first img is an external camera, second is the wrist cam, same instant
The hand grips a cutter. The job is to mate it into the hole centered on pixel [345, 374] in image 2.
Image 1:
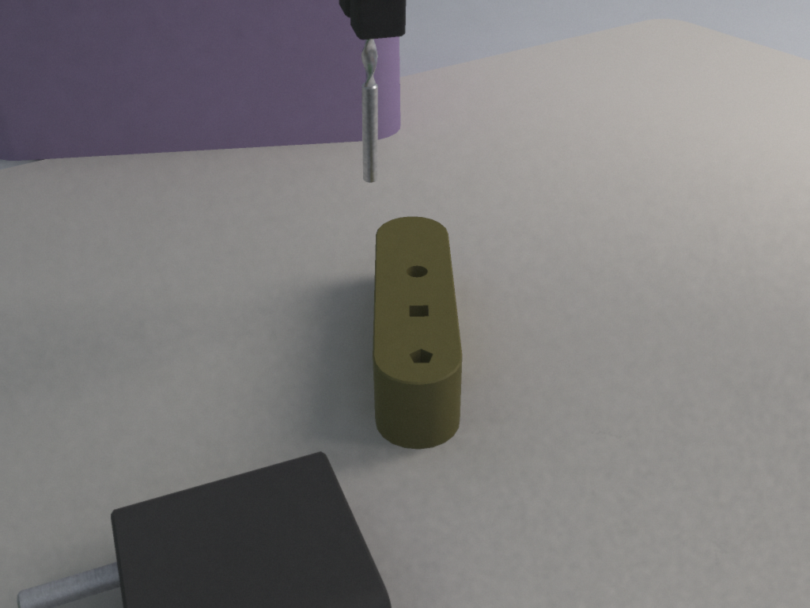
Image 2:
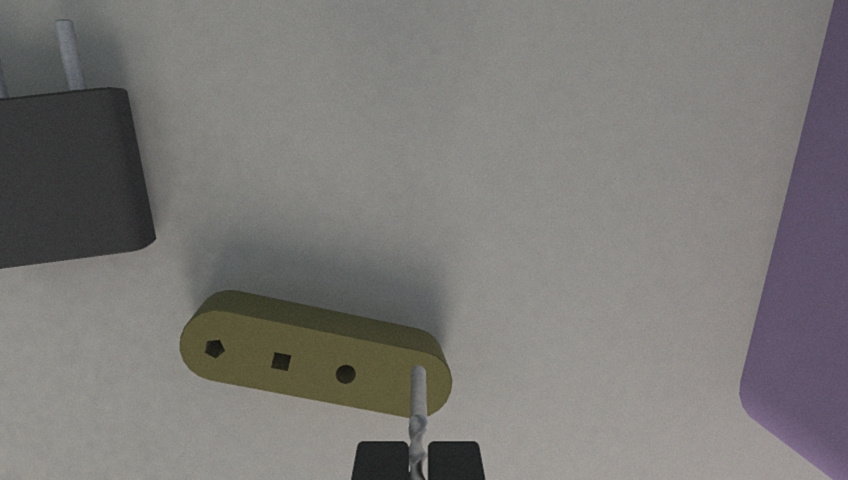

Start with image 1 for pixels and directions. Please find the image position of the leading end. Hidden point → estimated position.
[370, 179]

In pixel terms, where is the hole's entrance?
[417, 271]

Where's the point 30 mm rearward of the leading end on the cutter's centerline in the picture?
[369, 68]

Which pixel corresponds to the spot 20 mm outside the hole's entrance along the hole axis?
[416, 200]

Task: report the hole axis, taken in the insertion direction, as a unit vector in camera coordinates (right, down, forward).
[0.01, 0.82, 0.57]

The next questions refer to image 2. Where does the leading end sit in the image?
[418, 372]

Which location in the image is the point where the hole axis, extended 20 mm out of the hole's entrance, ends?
[345, 407]

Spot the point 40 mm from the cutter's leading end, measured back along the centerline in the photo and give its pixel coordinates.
[418, 460]

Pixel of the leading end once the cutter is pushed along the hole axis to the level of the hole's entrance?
[411, 345]

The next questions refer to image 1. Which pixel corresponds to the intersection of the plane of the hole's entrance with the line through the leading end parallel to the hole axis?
[372, 241]

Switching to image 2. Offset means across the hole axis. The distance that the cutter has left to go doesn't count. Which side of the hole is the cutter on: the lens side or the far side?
the lens side

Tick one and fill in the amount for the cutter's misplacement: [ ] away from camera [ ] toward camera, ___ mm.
Toward camera, 5.6 mm

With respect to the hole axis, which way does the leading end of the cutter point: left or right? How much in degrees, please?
right, 6 deg

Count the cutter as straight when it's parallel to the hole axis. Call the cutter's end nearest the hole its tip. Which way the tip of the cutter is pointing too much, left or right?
It points too much to the right.
